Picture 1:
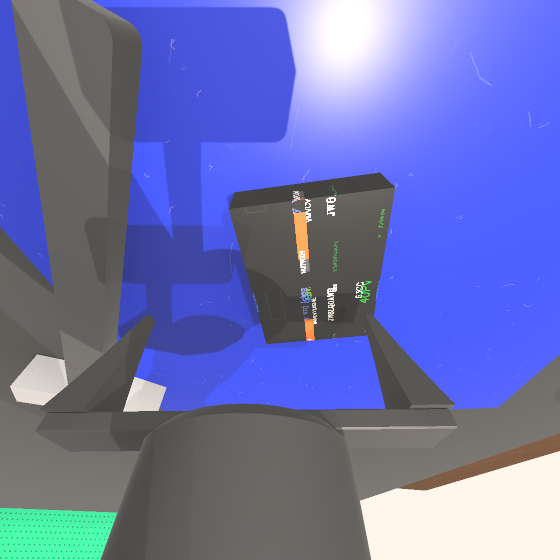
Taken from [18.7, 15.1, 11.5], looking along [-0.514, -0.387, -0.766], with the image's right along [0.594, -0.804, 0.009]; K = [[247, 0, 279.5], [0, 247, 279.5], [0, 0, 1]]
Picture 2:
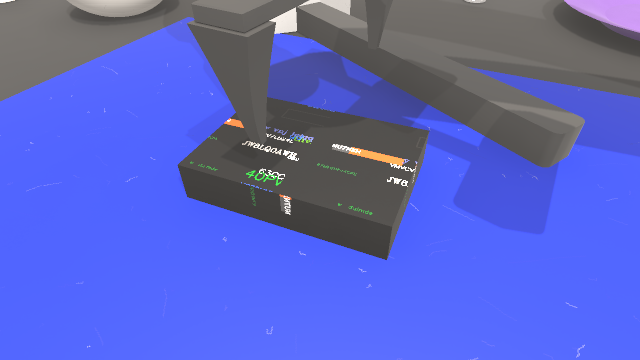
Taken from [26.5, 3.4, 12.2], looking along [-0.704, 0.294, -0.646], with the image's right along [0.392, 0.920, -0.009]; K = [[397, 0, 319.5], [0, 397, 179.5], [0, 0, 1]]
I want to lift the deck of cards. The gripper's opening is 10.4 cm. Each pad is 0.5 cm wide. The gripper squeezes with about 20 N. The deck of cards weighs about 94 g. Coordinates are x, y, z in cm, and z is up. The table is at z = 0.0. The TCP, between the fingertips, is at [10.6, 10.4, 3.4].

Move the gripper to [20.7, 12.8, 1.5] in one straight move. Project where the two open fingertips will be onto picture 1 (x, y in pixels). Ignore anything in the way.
[207, 61] and [547, 59]

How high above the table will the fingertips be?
1.5 cm

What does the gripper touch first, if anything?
Nothing
